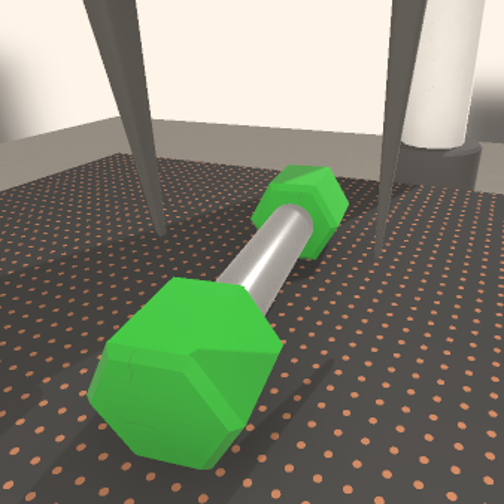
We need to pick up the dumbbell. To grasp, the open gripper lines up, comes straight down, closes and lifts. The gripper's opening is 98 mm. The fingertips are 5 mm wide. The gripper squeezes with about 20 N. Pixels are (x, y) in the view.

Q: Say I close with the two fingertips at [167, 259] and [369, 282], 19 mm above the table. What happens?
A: It's held firmly, and lifts cleanly.
